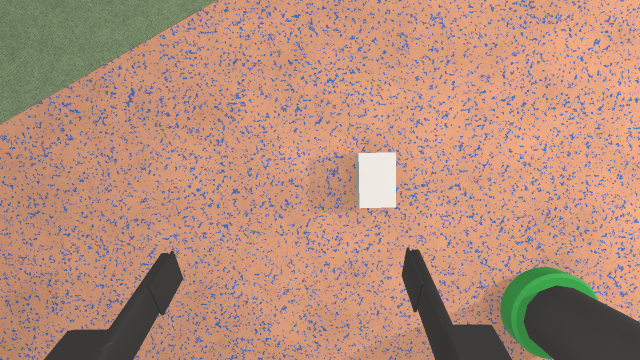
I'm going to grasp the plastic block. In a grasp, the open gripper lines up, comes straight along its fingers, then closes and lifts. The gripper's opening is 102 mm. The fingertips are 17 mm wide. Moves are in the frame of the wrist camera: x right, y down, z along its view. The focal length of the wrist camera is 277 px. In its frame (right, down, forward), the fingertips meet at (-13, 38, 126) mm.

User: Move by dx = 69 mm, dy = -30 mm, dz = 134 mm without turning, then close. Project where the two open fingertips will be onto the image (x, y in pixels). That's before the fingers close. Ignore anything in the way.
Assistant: (325, 189) and (434, 187)

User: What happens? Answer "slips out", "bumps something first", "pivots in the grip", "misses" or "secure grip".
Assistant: misses

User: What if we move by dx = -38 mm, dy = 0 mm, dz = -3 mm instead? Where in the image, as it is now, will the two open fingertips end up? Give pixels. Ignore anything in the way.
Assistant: (91, 266) and (320, 263)
